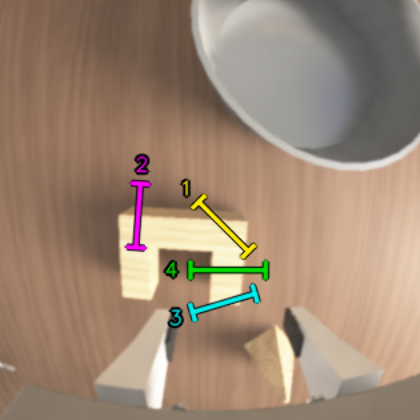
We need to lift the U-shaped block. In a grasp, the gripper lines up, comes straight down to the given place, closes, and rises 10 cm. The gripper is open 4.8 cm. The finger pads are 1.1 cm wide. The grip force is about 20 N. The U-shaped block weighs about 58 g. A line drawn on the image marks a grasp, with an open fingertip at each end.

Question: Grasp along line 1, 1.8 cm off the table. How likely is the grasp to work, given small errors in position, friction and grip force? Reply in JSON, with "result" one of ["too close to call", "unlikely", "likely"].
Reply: {"result": "unlikely"}
